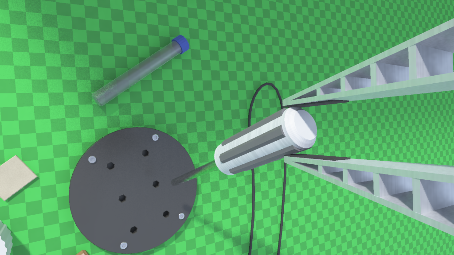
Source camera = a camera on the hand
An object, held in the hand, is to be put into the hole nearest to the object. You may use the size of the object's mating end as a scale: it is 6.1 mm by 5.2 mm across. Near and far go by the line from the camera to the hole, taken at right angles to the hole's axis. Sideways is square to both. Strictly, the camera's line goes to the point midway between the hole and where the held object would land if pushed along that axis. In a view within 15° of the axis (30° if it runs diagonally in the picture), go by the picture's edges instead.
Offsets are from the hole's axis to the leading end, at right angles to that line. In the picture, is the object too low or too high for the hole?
It's too high in the picture.
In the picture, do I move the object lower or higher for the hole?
Move it lower in the picture.
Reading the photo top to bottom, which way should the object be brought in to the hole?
Toward the bottom
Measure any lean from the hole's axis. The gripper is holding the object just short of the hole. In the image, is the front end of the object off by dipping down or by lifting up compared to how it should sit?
down
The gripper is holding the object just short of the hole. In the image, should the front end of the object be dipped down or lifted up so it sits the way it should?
up
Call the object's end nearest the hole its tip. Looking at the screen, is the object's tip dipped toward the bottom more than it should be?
Yes
